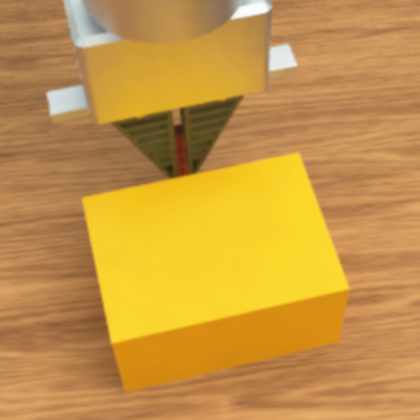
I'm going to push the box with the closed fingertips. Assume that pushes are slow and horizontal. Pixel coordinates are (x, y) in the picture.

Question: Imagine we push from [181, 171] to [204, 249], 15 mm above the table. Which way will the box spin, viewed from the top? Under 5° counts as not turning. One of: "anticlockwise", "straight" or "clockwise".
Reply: straight

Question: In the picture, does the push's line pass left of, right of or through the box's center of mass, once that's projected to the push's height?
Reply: Through it

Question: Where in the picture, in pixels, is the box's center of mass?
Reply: [212, 271]
